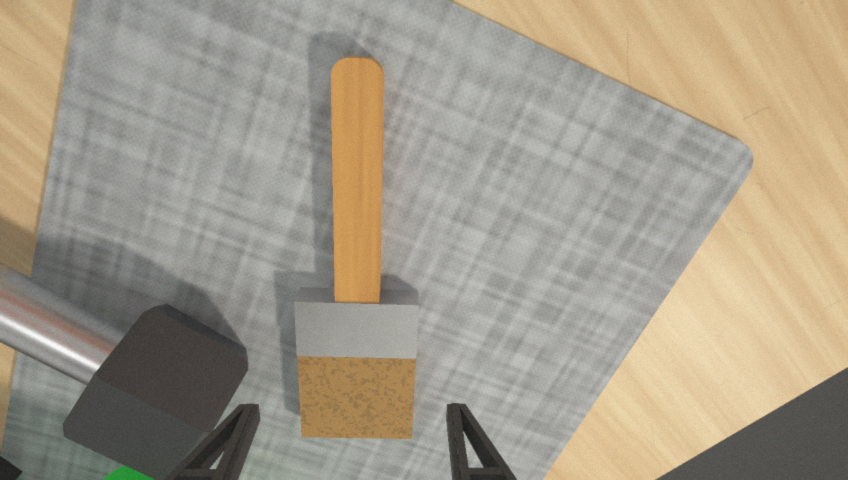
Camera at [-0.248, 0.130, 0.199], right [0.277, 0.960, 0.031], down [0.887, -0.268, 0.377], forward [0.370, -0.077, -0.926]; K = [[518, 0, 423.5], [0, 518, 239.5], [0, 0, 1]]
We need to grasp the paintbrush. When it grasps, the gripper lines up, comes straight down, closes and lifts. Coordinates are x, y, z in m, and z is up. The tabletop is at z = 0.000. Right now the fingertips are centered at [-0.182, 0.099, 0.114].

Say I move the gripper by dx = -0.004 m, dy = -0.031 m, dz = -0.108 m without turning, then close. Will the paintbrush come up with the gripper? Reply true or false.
false

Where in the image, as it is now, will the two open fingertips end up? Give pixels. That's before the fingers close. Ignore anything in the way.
[254, 237] and [350, 238]

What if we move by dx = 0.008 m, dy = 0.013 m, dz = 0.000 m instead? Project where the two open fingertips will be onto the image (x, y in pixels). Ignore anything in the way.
[335, 424] and [517, 423]

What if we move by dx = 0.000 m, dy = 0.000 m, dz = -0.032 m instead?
[291, 328] and [437, 329]

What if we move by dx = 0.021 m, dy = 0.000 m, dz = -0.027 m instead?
[317, 403] and [459, 403]

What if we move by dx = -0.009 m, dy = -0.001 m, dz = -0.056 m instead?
[295, 261] and [422, 262]
